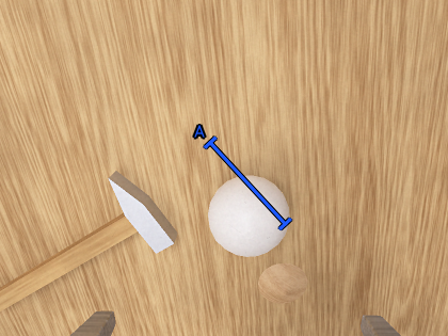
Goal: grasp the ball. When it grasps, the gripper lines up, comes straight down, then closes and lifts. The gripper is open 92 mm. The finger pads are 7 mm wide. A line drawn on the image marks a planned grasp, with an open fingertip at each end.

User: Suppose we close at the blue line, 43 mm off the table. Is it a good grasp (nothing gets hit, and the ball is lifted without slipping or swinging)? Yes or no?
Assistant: No
